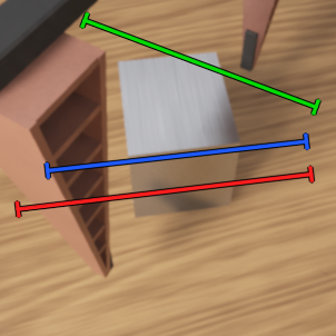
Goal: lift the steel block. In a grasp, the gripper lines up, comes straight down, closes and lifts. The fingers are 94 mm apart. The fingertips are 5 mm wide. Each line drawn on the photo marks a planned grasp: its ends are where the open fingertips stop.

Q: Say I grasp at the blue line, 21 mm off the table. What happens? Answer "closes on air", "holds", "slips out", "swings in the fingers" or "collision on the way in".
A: holds
